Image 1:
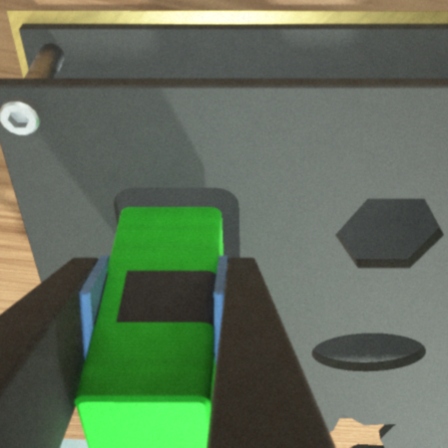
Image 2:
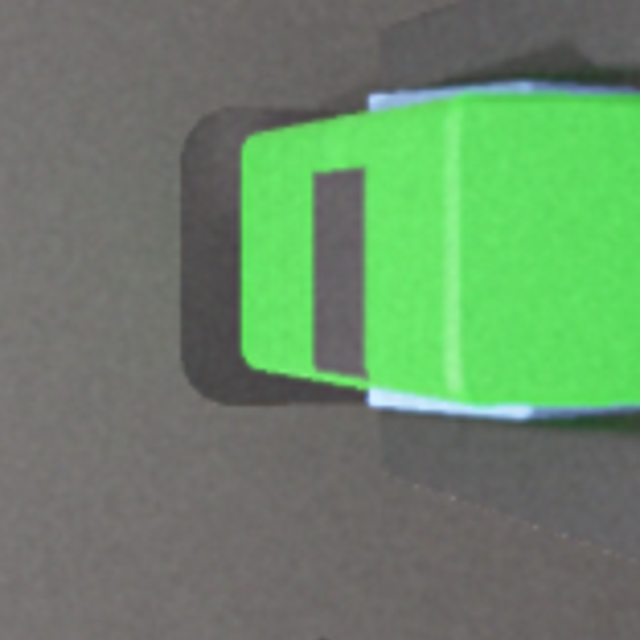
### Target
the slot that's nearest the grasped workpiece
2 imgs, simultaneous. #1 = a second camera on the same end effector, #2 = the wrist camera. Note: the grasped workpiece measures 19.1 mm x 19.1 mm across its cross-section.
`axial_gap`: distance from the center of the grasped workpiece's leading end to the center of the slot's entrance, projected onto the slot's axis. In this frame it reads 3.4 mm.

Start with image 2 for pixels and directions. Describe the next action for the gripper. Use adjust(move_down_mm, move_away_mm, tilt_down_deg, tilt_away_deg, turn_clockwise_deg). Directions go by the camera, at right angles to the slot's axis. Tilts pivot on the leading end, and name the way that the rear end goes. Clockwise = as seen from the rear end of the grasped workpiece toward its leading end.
adjust(0.5, -1.3, 0, 0, 0)
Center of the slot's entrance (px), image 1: (179,234)
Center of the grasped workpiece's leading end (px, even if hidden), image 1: (174,241)
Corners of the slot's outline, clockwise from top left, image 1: (110,187), (238,187), (240,276), (126,276)
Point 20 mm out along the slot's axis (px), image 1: (169,310)
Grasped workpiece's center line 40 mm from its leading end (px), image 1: (149,425)
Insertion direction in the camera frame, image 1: [0.00, -0.62, 0.78]
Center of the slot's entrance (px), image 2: (322,257)
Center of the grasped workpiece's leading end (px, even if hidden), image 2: (352,250)
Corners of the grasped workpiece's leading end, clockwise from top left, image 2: (247,140), (453,143), (454,358), (247,361)
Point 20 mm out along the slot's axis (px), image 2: (416,257)
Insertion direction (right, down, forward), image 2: [-0.21, 0.00, 0.98]
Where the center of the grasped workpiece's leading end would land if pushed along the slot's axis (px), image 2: (337,250)
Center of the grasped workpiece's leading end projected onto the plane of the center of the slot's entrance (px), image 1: (176,230)
